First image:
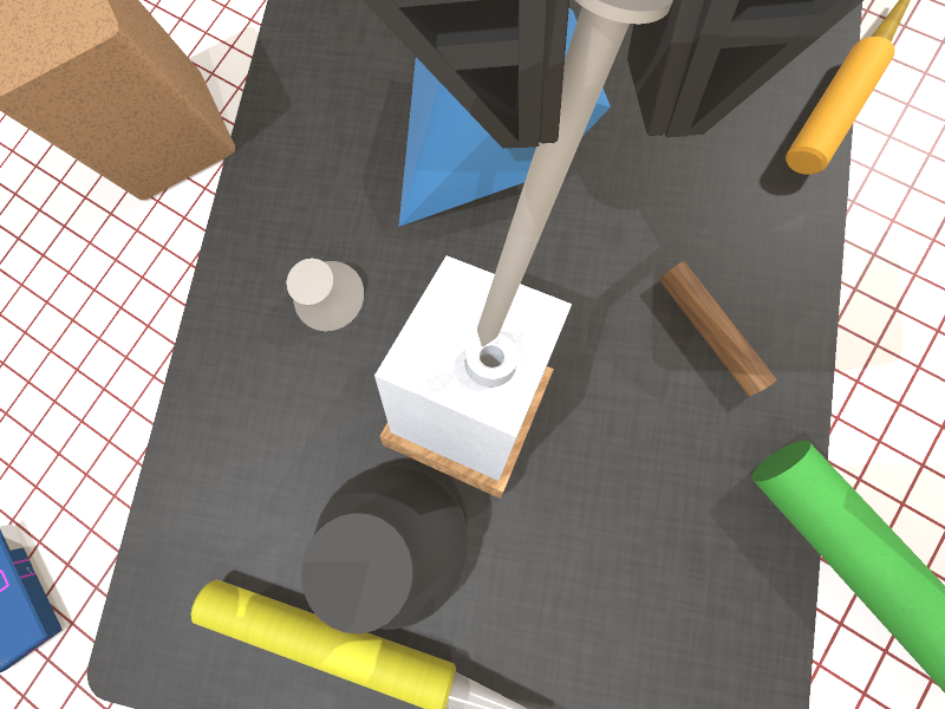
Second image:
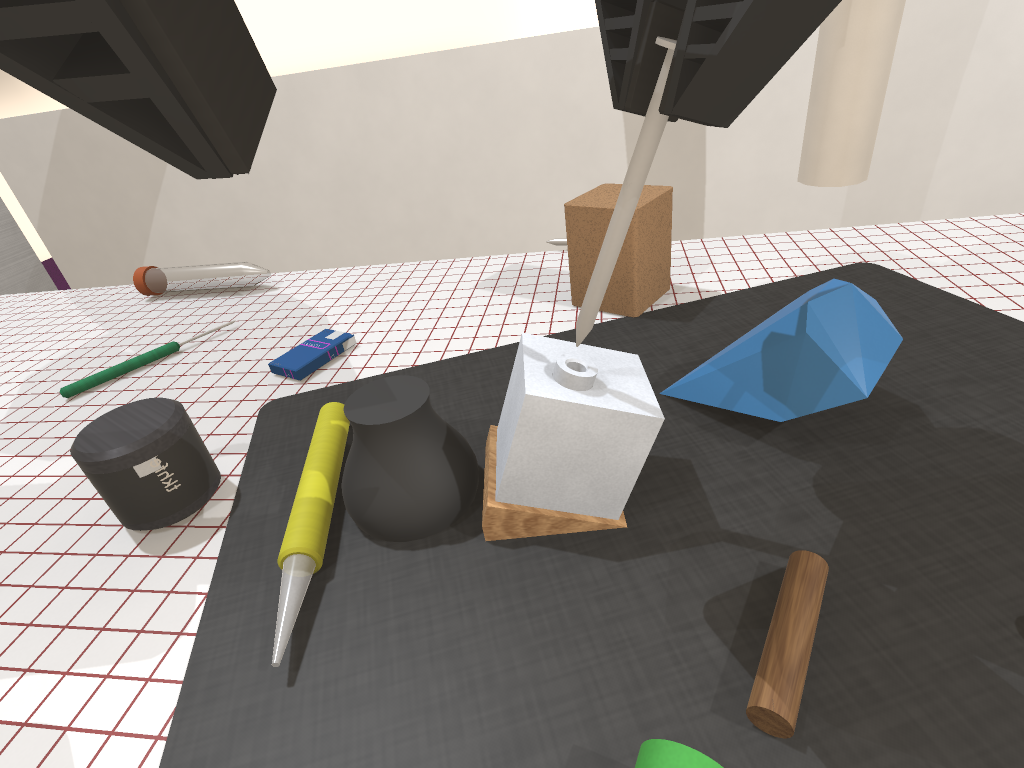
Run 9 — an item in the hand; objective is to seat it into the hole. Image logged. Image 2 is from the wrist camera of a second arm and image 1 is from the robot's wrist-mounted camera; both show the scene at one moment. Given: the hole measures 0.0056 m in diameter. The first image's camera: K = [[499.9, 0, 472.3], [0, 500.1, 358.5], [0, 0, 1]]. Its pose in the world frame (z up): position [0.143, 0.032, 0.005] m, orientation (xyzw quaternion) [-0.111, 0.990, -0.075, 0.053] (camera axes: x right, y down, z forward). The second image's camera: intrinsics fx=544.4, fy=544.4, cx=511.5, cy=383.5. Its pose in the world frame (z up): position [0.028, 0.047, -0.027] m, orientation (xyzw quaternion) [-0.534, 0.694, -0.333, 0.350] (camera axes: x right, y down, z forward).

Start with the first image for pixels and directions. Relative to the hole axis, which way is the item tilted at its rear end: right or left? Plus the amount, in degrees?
right, 6°
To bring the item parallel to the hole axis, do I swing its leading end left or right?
right
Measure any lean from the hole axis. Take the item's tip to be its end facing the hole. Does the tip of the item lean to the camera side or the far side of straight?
It leans to the far side, by 2°.
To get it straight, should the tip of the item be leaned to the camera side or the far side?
Lean it 2° to the camera side.
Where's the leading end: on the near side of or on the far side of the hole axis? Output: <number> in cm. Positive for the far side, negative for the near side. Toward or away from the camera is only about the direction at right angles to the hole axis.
-0.1
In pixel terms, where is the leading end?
(482, 345)
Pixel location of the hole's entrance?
(492, 354)
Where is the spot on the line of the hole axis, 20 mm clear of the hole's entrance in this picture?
(501, 304)
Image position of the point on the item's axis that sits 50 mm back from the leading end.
(548, 169)
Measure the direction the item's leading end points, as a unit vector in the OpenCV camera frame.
[-0.15, 0.41, 0.90]
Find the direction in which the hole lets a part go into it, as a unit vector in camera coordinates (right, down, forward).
[-0.05, 0.46, 0.89]
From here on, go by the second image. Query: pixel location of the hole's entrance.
(577, 365)
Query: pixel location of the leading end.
(577, 346)
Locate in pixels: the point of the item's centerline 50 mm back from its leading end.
(641, 160)
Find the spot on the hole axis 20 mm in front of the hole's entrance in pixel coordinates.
(599, 299)
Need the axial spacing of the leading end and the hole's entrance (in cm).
0.5 cm
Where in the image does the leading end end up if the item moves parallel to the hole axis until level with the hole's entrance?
(572, 360)
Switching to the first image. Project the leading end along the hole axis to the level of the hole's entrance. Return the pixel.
(481, 355)
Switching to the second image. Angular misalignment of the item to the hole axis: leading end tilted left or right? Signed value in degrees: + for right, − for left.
-1
